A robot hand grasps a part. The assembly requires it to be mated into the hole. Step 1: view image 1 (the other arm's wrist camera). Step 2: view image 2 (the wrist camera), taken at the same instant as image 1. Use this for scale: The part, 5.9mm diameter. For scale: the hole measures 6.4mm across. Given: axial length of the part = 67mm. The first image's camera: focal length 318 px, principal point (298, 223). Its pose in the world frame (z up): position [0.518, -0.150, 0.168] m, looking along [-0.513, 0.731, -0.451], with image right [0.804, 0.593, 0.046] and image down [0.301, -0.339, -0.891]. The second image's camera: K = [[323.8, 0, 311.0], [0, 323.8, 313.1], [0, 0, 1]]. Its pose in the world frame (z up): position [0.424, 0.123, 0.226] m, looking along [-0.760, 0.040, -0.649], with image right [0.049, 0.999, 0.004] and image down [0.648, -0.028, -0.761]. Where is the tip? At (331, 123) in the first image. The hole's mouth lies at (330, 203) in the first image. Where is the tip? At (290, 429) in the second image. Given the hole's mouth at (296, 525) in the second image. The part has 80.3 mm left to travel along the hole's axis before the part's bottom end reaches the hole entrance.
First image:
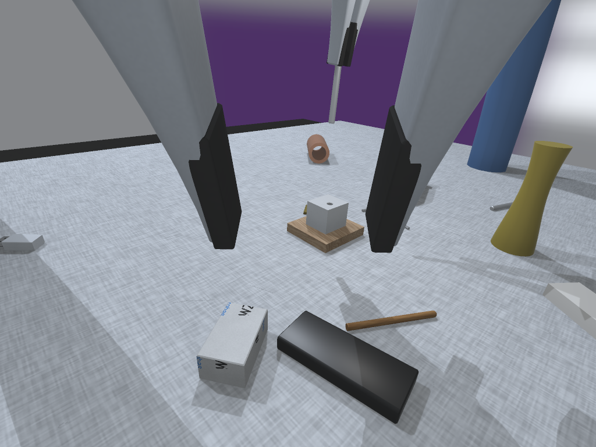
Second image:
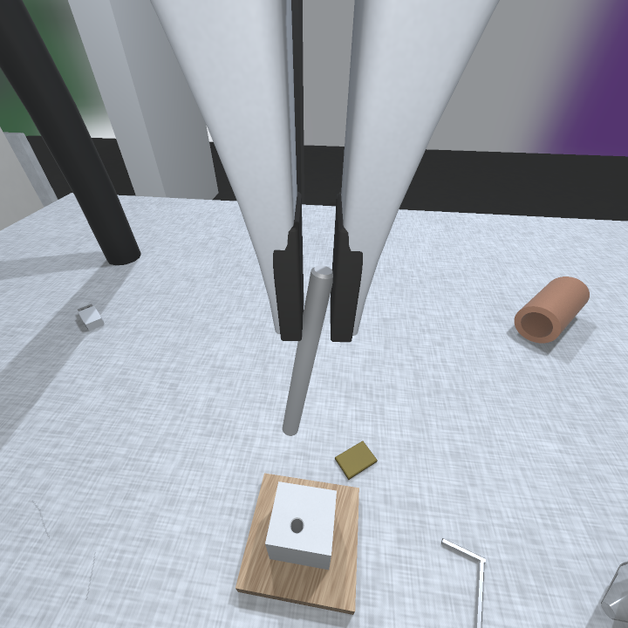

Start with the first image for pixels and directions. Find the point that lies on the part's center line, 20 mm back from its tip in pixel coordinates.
(334, 100)

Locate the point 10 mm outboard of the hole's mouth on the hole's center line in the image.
(330, 194)

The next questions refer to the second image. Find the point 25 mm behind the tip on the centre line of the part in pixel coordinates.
(299, 384)

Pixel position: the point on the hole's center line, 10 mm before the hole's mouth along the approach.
(296, 518)

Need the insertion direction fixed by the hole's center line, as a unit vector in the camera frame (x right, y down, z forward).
[0.00, 0.76, 0.65]

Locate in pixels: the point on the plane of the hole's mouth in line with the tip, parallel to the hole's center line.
(295, 510)

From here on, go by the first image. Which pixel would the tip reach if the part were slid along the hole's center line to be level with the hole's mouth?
(324, 202)

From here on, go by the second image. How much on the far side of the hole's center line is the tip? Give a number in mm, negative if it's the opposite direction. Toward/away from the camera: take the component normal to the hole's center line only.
6.8

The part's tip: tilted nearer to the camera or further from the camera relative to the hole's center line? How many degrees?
3° nearer

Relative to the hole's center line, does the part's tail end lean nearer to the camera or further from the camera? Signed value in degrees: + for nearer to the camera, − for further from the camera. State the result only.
-3

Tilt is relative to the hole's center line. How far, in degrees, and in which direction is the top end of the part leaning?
9° to the right
